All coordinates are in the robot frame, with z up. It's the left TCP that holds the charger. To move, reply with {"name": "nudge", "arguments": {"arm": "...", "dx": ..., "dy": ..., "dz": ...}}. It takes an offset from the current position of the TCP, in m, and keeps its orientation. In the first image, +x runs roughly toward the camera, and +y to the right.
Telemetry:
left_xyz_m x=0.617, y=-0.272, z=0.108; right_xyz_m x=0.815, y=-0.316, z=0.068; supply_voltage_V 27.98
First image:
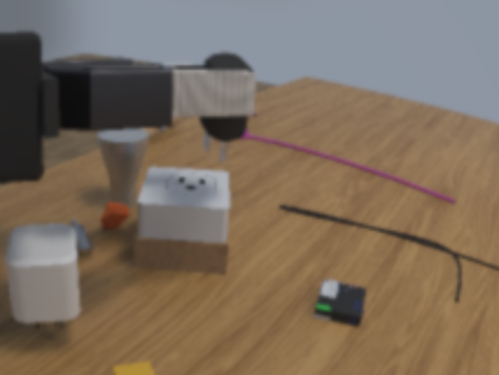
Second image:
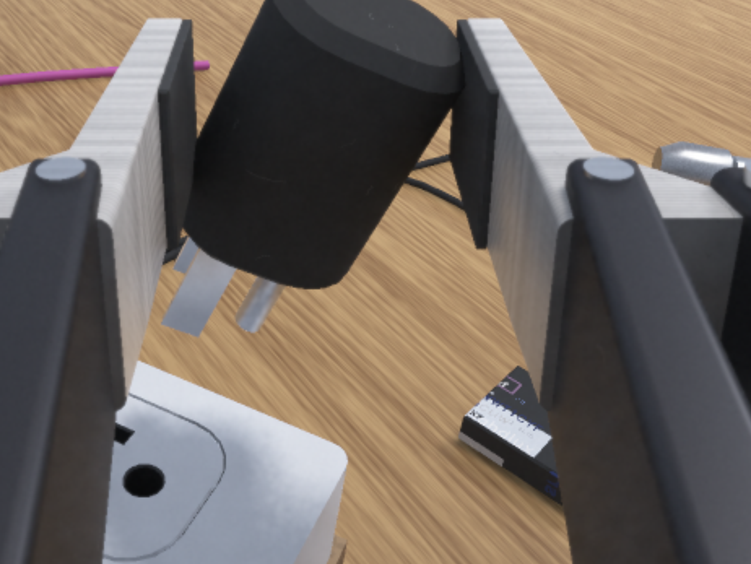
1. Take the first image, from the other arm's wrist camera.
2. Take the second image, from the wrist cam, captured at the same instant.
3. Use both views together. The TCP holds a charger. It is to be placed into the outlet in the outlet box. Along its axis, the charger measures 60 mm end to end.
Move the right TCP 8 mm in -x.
{"name": "nudge", "arguments": {"arm": "right", "dx": -0.008, "dy": 0.000, "dz": 0.000}}
